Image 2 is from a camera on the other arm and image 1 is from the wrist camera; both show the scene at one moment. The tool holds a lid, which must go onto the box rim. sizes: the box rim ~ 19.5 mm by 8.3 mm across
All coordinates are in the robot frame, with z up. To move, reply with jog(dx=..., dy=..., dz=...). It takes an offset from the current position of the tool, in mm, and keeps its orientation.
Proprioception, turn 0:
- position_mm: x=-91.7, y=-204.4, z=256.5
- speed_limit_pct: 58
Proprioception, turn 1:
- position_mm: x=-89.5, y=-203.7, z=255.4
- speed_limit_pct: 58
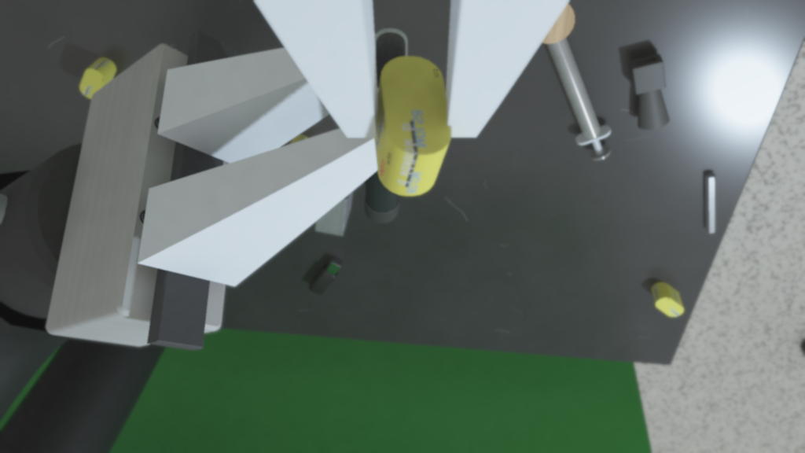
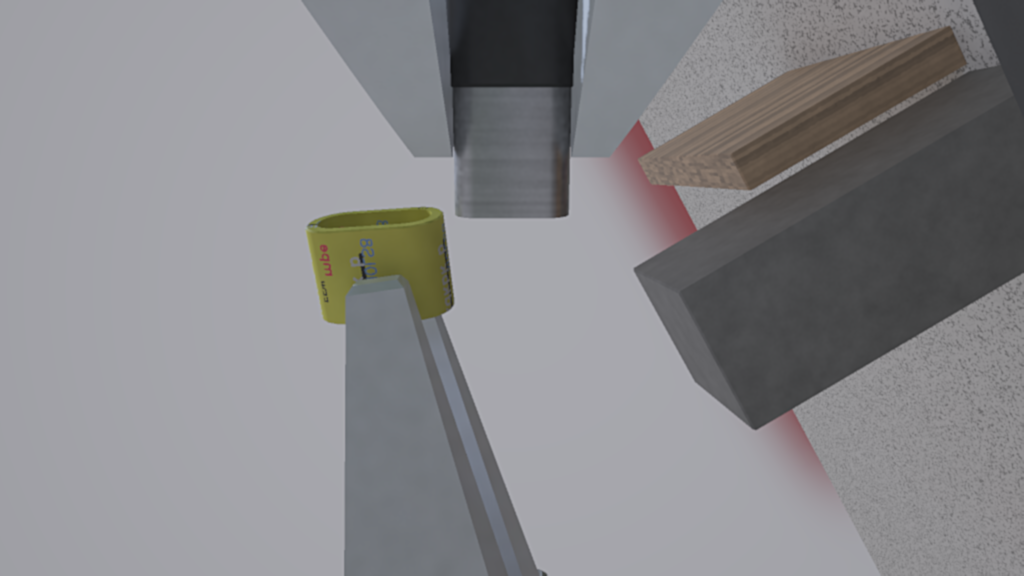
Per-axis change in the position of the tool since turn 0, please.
x=2.2, y=0.7, z=-1.1
